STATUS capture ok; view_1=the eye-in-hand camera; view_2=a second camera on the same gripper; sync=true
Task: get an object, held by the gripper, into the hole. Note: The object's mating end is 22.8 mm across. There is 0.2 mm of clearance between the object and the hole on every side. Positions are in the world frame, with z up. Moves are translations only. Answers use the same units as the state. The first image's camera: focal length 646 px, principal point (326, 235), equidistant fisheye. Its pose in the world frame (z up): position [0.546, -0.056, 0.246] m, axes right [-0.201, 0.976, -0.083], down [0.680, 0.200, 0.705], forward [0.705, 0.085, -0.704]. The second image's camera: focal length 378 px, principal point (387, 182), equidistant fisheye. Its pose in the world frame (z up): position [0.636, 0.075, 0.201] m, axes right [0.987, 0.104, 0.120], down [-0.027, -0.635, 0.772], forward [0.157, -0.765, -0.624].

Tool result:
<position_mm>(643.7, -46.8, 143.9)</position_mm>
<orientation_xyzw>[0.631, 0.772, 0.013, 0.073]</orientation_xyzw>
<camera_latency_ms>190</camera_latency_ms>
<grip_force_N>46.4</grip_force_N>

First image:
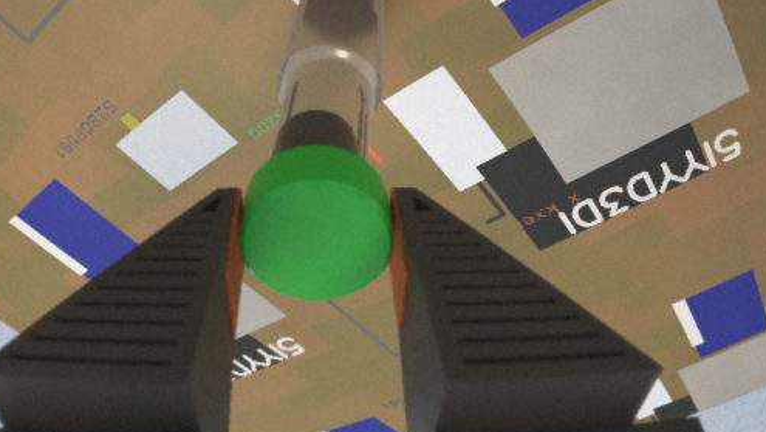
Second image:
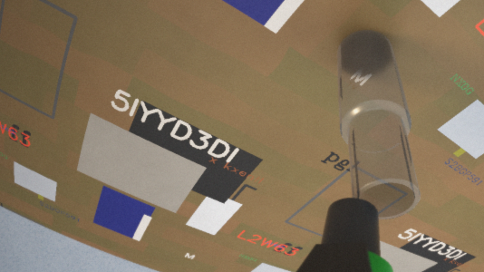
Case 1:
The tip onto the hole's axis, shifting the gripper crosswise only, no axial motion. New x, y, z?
(657.7, -44.5, 143.9)

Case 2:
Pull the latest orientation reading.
[0.631, 0.772, 0.013, 0.073]
